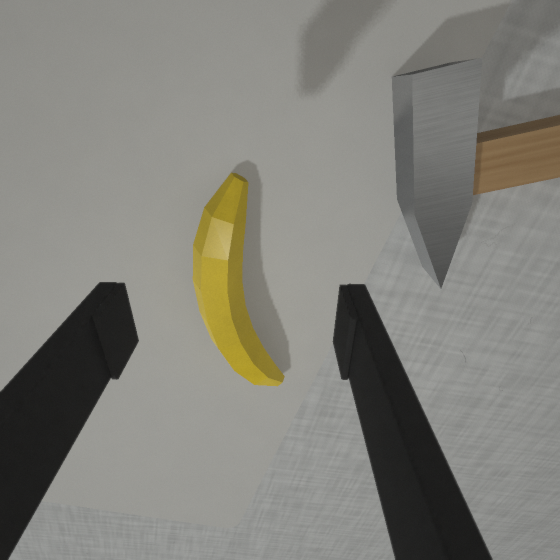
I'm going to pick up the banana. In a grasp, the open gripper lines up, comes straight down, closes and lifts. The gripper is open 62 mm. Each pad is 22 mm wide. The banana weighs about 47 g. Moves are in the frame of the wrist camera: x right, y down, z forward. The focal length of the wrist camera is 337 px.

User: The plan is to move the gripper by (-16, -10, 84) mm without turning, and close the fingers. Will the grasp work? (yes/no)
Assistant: yes
